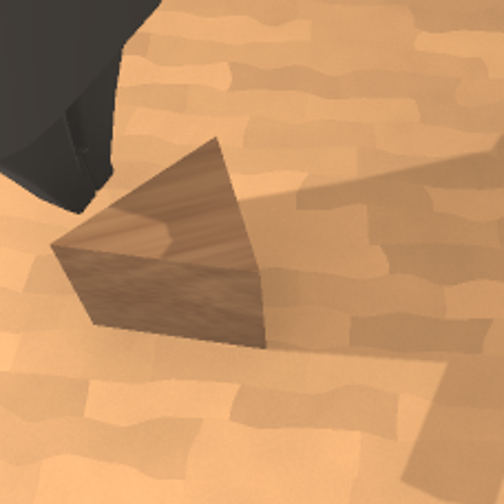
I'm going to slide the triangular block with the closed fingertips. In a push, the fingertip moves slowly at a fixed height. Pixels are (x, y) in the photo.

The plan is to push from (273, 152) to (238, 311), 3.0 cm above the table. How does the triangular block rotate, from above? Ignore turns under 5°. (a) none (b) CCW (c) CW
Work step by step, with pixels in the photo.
In the photo, it goes mostly down.
The center of mass is at (187, 260). Projected to the push's height, it's at (182, 239).
The push's line passes right of the center of mass.
Pushing down, right of the center of mass, turns it clockwise.
Answer: c
